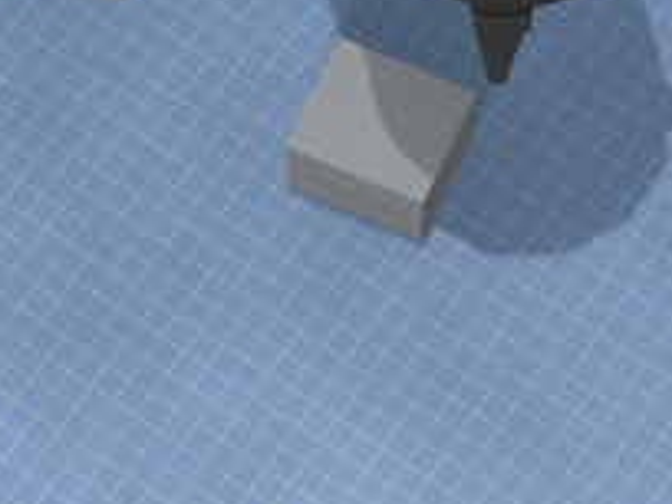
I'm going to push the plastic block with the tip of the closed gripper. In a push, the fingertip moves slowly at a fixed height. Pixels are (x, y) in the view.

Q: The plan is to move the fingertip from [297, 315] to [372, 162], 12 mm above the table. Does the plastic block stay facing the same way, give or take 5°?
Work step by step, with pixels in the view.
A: In the view, it goes mostly up.
The center of mass is at [381, 140]. Projected to the push's height, it's at [381, 146].
The push's line passes through the center of mass.
Pushing up, through the center of mass, slides it with almost no turn.
Answer: Yes
